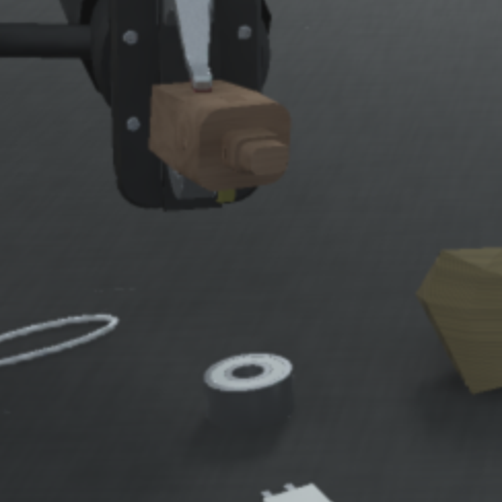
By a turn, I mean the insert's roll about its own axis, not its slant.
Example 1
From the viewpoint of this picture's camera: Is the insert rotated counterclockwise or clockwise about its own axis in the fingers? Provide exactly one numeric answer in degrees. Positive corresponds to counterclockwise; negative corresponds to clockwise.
-4.6
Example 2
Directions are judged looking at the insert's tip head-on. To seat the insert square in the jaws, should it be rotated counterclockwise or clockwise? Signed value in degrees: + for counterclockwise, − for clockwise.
4.6
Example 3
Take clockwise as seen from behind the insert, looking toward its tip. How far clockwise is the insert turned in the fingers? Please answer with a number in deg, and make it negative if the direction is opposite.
-4.6
